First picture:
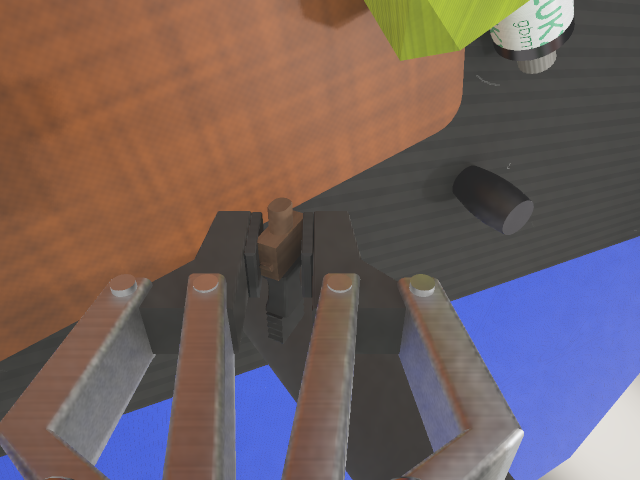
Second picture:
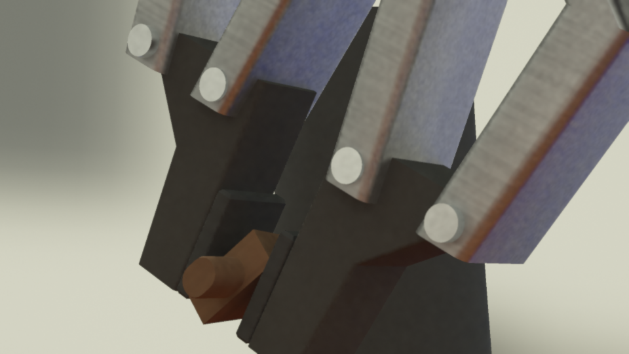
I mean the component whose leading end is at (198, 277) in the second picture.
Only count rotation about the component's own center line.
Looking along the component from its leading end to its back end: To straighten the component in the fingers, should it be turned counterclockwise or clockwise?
counterclockwise
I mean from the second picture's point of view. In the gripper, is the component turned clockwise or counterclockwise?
clockwise
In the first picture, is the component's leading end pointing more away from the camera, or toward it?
toward
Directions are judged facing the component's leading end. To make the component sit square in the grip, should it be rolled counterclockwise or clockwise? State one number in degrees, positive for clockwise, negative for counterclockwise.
-26
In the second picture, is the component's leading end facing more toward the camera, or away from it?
toward
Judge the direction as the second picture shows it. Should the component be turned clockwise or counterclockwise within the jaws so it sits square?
counterclockwise
